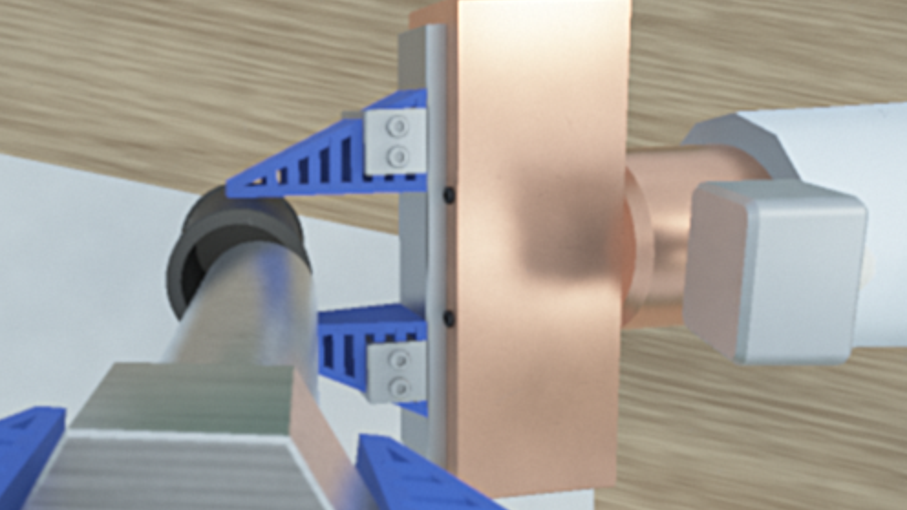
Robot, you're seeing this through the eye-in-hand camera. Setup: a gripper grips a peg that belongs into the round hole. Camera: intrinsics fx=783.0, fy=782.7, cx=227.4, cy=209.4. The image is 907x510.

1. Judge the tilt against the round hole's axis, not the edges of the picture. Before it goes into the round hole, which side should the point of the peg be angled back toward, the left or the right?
It should be angled back toward the left.
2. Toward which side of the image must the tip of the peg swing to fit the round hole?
Left
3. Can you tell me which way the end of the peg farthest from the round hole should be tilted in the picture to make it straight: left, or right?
Right
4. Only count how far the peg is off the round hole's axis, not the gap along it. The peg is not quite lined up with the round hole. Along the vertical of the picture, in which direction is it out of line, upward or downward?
Downward
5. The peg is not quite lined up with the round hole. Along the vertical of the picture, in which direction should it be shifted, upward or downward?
Upward
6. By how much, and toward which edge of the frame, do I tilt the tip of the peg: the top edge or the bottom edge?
2° toward the bottom edge
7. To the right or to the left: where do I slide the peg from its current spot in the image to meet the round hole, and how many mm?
To the left, 5 mm
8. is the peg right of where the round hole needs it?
yes
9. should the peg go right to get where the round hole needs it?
no
